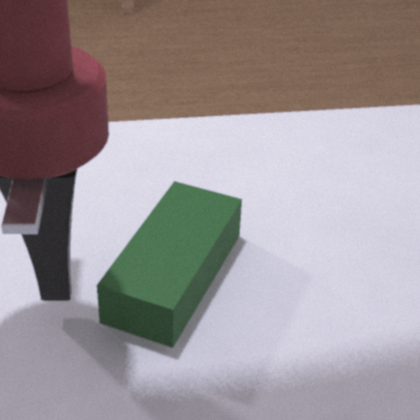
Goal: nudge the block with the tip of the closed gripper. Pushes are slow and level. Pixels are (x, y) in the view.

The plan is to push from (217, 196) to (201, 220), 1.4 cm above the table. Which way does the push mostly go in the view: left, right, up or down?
down

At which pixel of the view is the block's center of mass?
(173, 258)

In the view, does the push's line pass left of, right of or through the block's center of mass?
Through it

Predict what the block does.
It slides along with almost no turn.
